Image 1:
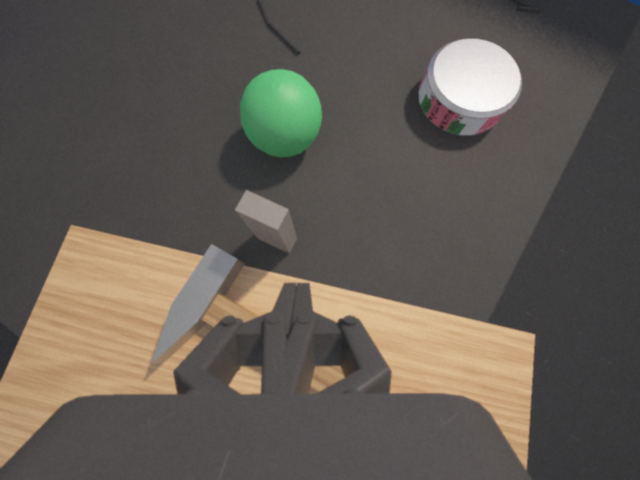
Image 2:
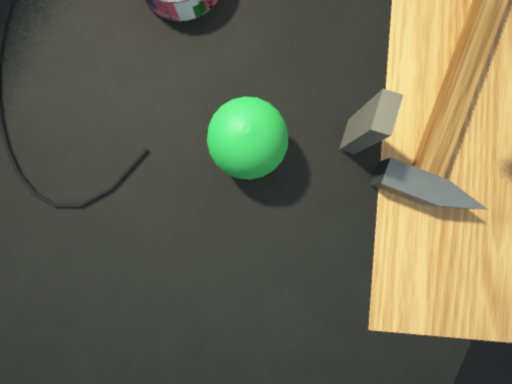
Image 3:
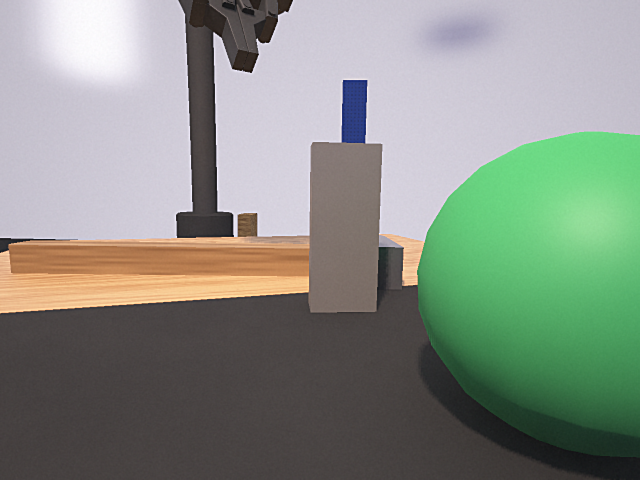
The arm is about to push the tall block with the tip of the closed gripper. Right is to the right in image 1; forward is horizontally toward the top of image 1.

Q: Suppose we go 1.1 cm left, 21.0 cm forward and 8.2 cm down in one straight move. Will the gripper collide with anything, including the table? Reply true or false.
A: true
